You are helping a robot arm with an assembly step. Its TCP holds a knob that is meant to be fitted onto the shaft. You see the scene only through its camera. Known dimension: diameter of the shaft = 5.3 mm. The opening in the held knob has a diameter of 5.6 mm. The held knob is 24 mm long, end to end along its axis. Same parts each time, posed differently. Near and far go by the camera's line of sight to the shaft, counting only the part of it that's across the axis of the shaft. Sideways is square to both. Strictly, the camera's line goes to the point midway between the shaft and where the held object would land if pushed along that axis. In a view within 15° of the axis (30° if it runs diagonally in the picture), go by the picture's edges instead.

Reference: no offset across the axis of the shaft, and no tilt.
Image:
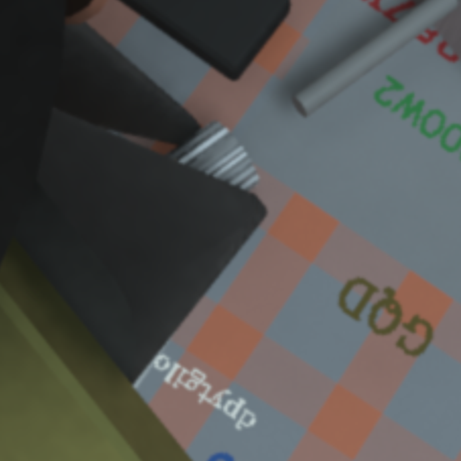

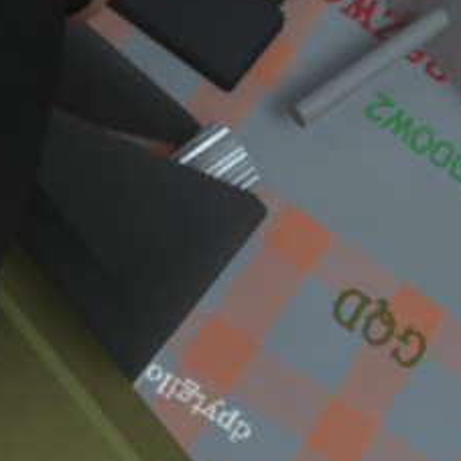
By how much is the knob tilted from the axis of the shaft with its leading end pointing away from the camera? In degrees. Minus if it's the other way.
-5
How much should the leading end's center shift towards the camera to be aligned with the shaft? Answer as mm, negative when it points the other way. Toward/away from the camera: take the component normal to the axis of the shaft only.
0.4
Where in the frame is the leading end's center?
(236, 152)
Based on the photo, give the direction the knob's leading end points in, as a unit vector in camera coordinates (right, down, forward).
[0.77, -0.61, 0.19]

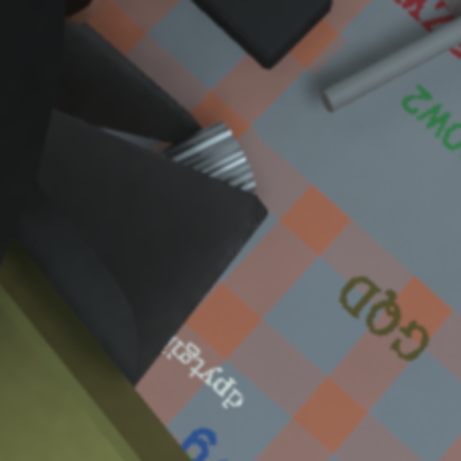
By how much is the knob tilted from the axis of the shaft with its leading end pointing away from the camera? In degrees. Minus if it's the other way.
-1
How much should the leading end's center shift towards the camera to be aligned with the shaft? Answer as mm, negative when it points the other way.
-3.0
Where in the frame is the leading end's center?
(238, 156)
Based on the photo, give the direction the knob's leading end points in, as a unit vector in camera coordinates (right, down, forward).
[0.86, -0.48, 0.17]

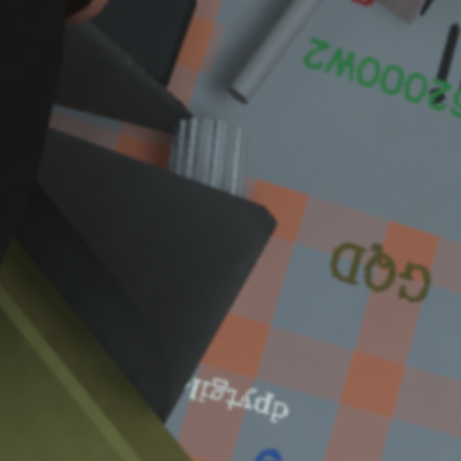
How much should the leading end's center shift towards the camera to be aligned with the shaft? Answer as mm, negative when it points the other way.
-0.1
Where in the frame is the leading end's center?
(211, 131)
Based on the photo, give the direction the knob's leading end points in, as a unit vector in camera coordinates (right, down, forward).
[0.08, -0.99, 0.10]

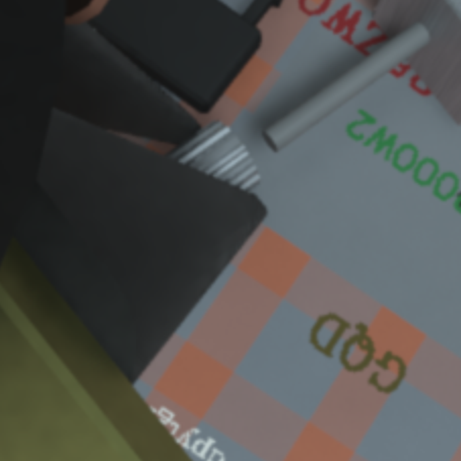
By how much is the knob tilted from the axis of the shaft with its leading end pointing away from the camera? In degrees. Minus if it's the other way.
0
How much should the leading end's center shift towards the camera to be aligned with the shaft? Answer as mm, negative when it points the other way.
1.1
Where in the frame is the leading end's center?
(236, 152)
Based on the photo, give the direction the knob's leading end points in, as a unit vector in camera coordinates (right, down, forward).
[0.76, -0.61, 0.22]

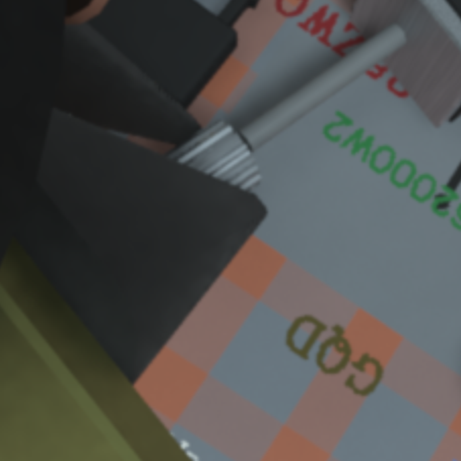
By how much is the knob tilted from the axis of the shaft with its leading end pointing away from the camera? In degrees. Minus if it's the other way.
1
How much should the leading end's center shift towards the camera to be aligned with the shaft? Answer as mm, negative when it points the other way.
0.7
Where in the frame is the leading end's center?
(237, 152)
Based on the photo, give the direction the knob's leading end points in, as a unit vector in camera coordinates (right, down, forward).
[0.76, -0.59, 0.26]

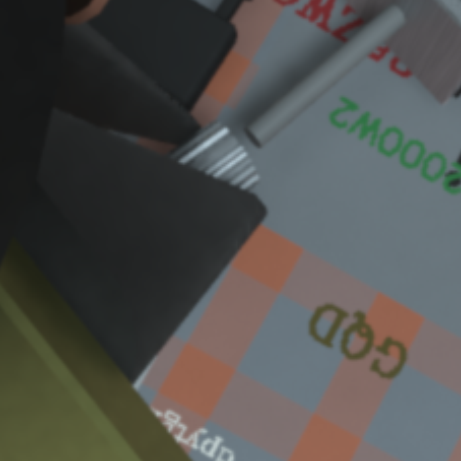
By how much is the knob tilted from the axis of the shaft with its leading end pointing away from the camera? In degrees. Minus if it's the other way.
-1
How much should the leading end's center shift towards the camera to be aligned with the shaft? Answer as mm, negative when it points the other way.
0.1
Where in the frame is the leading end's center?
(236, 152)
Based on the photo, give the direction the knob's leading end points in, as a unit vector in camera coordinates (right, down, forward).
[0.77, -0.61, 0.19]
